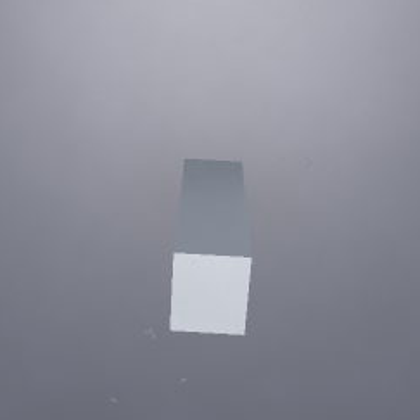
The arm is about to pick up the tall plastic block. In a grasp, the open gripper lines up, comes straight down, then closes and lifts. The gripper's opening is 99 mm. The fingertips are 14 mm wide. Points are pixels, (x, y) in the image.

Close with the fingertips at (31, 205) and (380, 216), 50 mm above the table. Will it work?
Yes.
